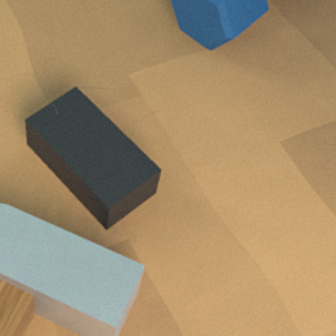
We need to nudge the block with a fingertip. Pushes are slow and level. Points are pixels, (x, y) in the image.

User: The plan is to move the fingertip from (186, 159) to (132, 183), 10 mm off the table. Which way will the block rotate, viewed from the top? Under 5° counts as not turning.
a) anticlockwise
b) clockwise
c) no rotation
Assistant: b
